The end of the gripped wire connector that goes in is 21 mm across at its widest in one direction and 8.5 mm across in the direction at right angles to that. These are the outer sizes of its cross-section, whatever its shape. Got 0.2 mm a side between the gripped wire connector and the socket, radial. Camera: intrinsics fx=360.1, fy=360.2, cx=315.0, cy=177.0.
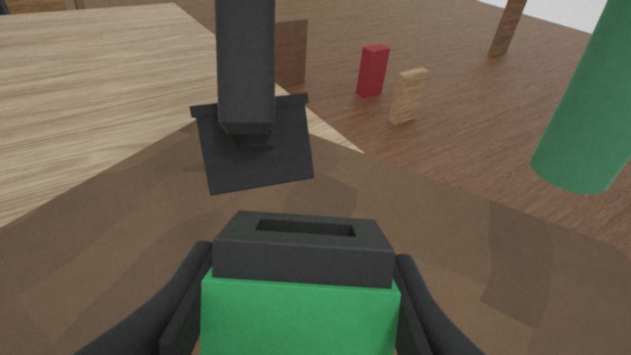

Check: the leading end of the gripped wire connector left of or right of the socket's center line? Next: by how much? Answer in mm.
Left, 10 mm

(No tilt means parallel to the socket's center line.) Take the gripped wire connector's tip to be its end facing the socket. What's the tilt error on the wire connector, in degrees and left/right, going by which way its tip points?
11° right

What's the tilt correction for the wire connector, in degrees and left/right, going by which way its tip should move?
11° left

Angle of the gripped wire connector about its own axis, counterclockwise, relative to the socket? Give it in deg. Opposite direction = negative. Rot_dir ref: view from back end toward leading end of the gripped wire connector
14

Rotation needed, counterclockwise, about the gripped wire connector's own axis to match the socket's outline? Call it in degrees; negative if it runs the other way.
-14

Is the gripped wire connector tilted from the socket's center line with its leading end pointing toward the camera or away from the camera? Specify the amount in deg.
0°

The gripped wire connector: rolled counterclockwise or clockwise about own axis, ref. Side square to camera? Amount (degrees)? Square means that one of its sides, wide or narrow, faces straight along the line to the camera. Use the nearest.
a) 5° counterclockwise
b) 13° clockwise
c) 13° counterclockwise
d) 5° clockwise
a

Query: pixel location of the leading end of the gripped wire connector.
[261, 183]

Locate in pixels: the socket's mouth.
[305, 227]

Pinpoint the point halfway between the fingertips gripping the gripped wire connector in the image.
[243, 132]

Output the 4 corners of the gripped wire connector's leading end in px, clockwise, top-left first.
[211, 188], [305, 173], [314, 178], [210, 196]

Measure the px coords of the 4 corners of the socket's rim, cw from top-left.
[260, 218], [351, 225], [356, 237], [254, 230]

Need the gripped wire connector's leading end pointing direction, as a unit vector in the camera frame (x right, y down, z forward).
[0.13, 0.98, 0.17]

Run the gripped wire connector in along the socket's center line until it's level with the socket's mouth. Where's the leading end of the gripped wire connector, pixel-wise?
[259, 227]

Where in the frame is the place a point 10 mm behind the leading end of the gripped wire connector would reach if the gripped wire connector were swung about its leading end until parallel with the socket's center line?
[264, 136]

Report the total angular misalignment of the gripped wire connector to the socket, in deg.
11°
